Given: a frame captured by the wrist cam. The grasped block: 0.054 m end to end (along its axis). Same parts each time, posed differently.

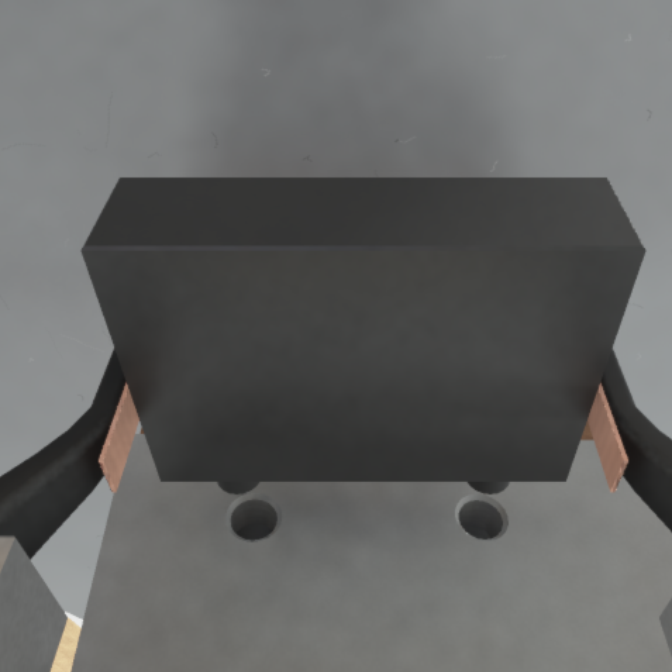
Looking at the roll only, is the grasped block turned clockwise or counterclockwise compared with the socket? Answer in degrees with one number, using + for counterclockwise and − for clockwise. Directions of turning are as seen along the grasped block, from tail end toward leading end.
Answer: -4
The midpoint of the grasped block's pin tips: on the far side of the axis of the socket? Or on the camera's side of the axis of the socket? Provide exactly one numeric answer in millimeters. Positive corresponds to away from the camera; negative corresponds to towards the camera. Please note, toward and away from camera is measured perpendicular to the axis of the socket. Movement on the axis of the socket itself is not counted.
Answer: -0.5

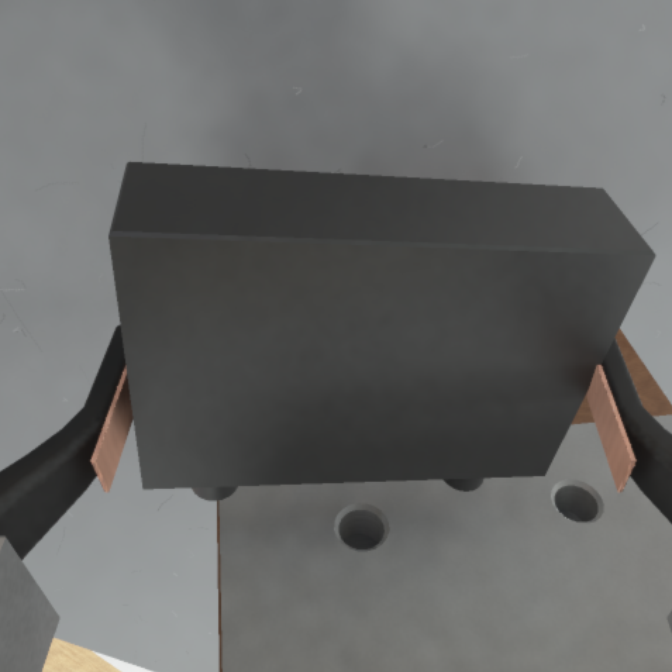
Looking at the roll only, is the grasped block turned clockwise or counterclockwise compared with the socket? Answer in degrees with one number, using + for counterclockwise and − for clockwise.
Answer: -2
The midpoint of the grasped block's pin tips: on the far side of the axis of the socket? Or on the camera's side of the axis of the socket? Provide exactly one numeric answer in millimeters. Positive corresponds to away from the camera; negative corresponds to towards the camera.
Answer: -7.9

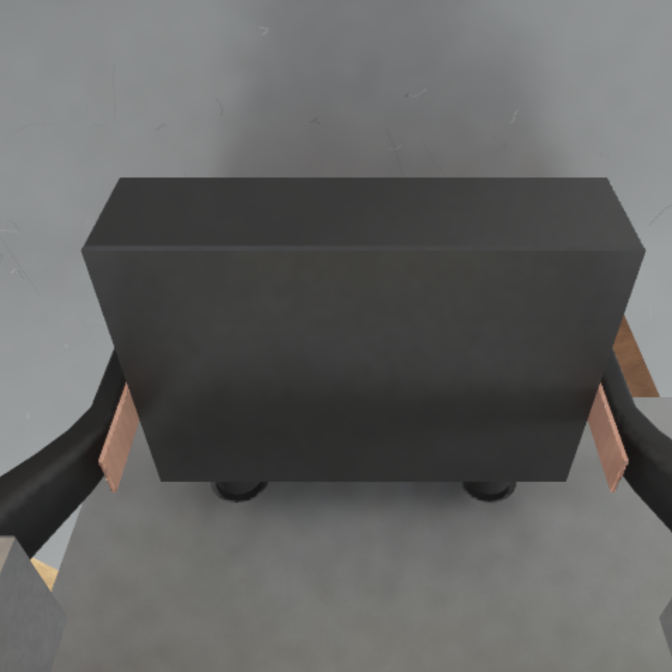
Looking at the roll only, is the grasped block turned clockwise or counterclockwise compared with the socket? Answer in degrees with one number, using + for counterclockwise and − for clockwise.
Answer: 0
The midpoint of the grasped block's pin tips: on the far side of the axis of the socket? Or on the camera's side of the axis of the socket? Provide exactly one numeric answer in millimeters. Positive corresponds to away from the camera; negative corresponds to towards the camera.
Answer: 0.0

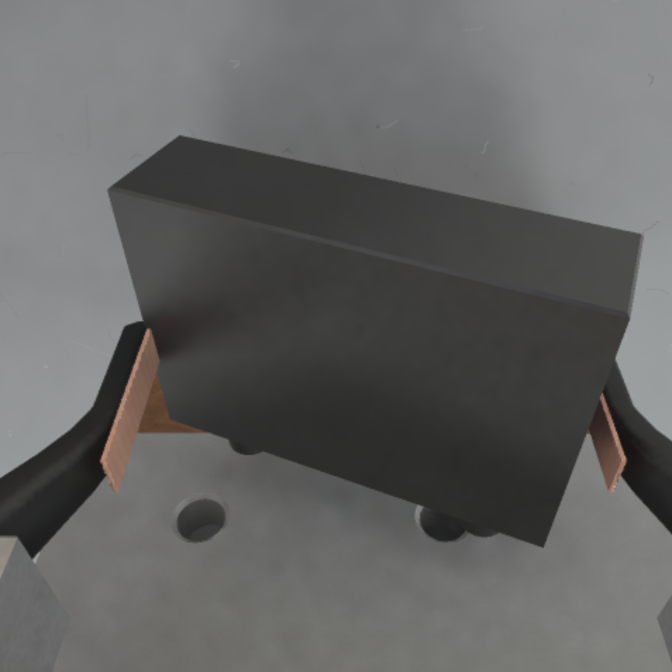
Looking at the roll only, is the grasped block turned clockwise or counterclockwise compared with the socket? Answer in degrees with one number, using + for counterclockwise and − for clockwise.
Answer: -22
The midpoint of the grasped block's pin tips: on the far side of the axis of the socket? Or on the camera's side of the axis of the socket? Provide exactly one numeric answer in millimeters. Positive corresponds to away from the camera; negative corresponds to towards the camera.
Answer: 3.5

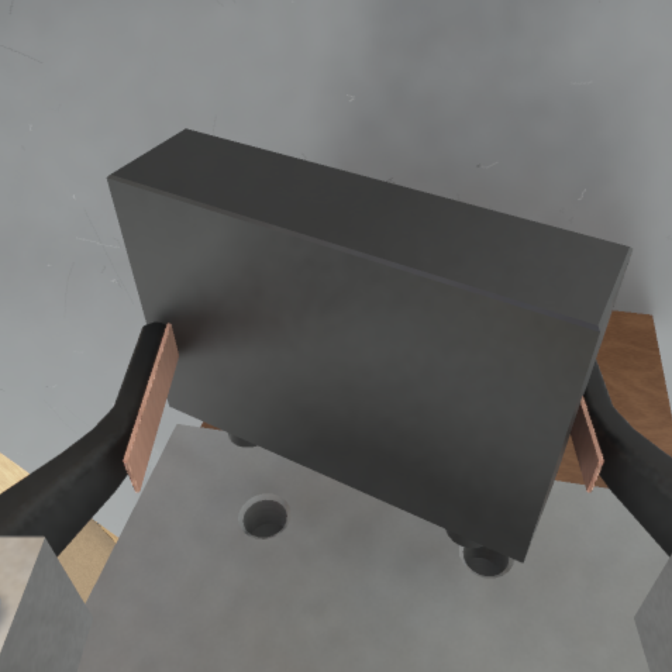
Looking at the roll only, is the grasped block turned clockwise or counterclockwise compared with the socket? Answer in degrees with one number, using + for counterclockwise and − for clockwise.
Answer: -17
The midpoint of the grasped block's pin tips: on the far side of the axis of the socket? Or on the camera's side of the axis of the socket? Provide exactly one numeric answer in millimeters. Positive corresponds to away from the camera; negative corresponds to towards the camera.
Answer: 0.5

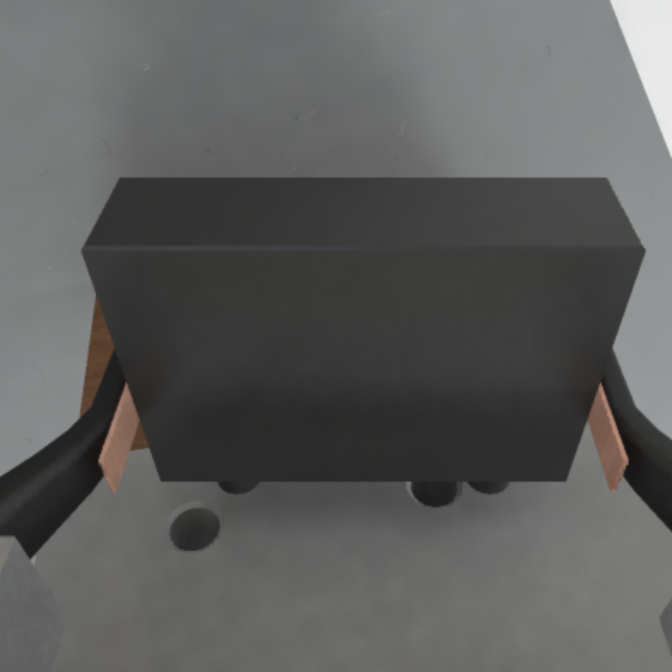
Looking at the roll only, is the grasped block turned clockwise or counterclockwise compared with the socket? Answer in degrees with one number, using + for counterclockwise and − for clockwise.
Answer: -12
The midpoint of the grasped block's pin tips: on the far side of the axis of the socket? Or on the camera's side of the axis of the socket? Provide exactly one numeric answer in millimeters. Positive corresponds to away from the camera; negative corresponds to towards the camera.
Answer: 1.7

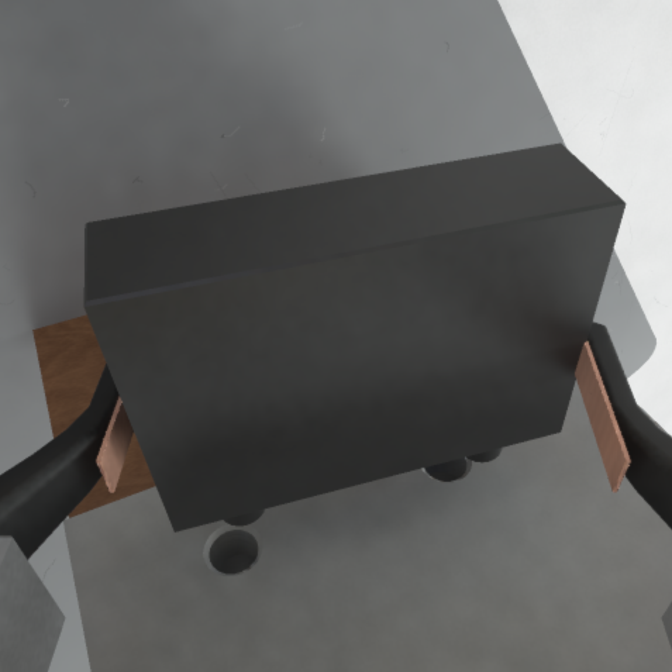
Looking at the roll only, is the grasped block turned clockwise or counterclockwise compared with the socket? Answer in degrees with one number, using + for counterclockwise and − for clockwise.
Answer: -10
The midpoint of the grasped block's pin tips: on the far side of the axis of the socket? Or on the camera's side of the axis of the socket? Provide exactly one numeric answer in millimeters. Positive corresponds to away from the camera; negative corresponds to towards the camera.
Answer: -0.7

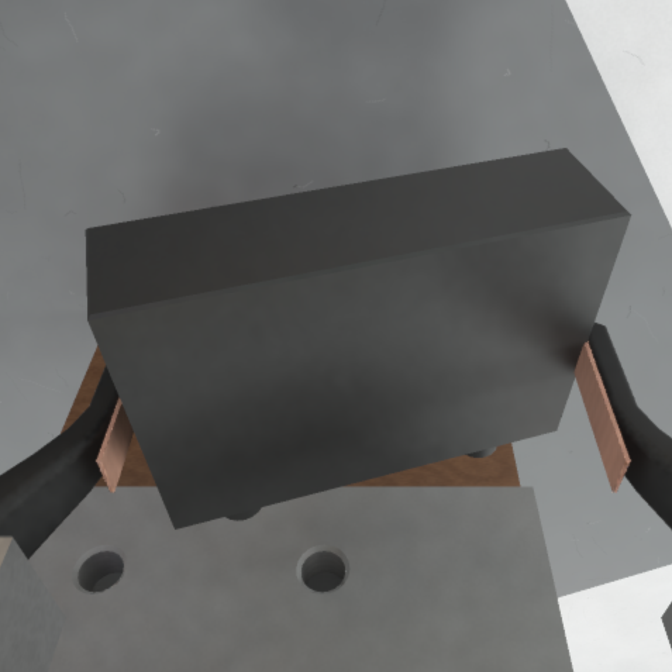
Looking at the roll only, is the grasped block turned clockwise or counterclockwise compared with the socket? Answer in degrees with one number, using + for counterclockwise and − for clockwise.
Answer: 17
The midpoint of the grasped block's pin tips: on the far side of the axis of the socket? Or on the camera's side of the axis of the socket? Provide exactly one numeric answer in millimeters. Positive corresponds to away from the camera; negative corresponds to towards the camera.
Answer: 0.1
